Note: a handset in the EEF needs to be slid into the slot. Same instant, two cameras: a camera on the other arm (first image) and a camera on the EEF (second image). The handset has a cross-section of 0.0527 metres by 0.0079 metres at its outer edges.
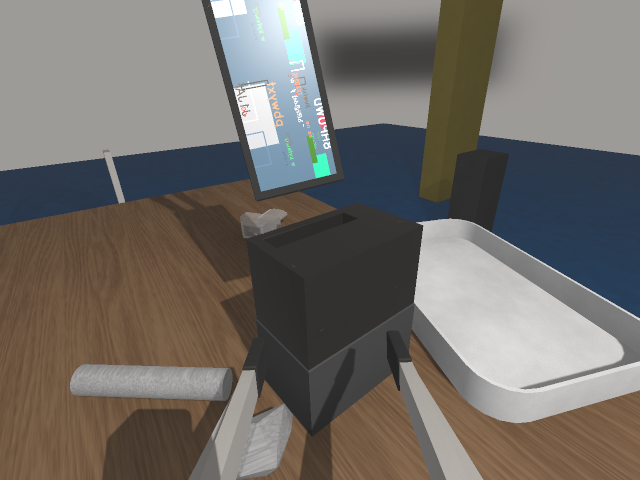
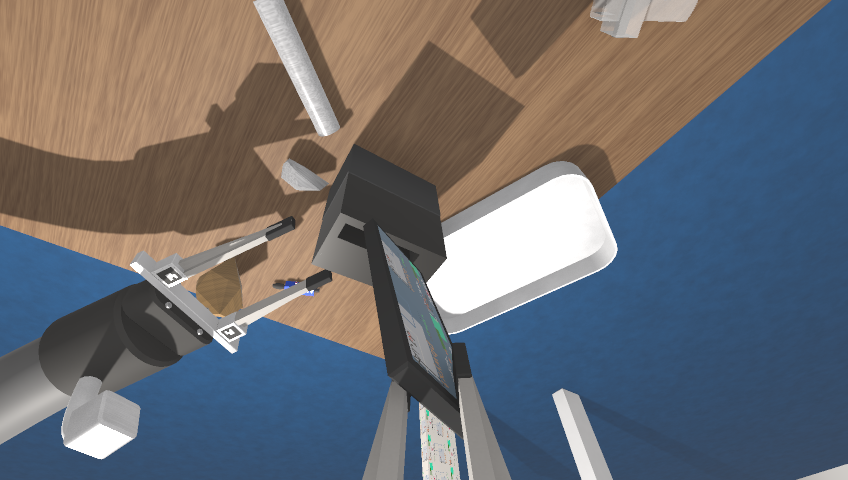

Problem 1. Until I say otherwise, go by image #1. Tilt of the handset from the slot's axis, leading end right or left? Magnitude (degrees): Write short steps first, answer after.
Leading end at [300, 190]
50 mm back along its center line: [279, 101]
If it were straight, that would be at [295, 97]
The difference has a component of 17.8 px left
At about 1.87 px/mm, that's 17.8 / 1.87 = 9.5 mm
Its tail end leans asin(9.5 / 50) = 11° that way, so its leading end points right
=> 11° right
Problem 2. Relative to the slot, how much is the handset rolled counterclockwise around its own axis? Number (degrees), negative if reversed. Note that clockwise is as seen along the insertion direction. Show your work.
Across its leading end, its midline runs from [257, 201] to [341, 180]
Matched to the slot, that would run from [262, 201] to [333, 181]
So it's rolled about 24° clockwise
=> -24
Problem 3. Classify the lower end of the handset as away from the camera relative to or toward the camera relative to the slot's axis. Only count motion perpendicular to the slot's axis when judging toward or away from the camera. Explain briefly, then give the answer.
Image #1: leading end at [300, 190], slot at [313, 228]
Image #2: leading end at [393, 250], slot at [379, 246]
Let g be the gap along the axis, d the offset away from image #1's camera, and s the offset to the right in image #1
s ≈ -6.5 mm
In image #1 it looks 22.1 mm out along the axis: 0.91 g + 0.41 d + 0.01 s = 22.1
In image #2 it looks 9.2 mm across the axis (right is positive): 0.88 d + 0.48 s = 9.2
Solving: g = 18.0 mm, d = 14.0 mm
=> Away
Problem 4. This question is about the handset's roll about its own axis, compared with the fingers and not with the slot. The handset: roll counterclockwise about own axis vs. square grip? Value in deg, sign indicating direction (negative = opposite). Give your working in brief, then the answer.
Across its leading end, its midline runs from [257, 201] to [341, 180]
Square in the fingers, that would run from [263, 198] to [341, 182]
So it's rolled about 33° counterclockwise
=> 33
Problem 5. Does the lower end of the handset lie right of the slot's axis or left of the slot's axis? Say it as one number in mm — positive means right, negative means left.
-6.5
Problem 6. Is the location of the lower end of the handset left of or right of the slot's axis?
Left
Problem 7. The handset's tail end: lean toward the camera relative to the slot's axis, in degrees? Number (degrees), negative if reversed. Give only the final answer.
-14
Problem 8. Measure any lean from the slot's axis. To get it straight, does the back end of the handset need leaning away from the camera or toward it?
Toward the camera
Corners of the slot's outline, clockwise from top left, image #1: [262, 239], [343, 212], [358, 218], [276, 248]
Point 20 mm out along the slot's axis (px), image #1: [312, 194]
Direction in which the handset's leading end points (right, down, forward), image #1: [0.22, 0.95, 0.21]
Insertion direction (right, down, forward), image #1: [0.02, 0.90, 0.44]
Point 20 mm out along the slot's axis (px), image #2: [378, 265]
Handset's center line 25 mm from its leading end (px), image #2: [399, 267]
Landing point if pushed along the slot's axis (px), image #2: [393, 233]
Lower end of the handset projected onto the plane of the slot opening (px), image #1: [302, 219]
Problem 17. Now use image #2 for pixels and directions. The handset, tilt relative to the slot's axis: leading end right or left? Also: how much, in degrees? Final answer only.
7° left
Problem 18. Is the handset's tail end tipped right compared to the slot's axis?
Yes
